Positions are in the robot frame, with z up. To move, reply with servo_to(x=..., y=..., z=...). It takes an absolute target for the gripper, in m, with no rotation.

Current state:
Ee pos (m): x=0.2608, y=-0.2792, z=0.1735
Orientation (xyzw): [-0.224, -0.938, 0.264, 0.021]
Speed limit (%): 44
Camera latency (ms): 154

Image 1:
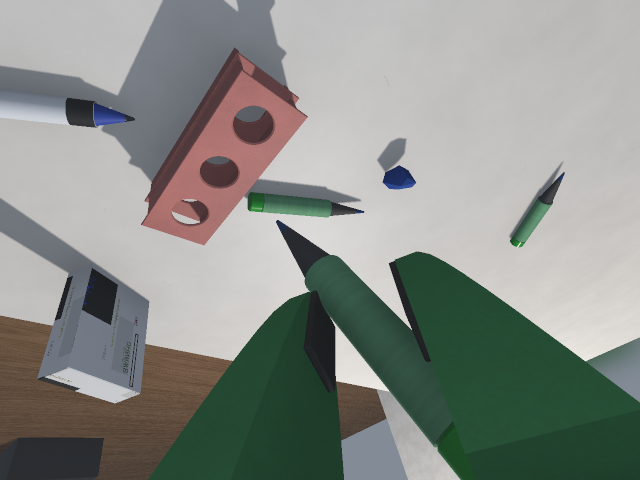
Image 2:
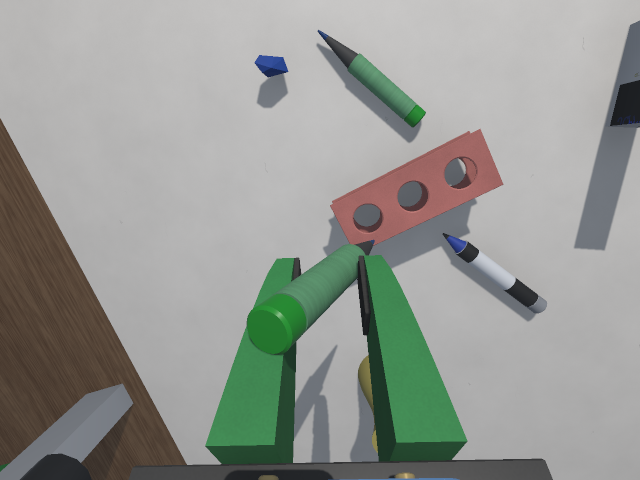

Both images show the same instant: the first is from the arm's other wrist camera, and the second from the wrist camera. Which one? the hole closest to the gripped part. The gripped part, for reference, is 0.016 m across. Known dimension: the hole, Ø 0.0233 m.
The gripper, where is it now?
x=0.2608, y=-0.2792, z=0.1735

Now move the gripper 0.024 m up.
servo_to(x=0.2608, y=-0.2792, z=0.1975)
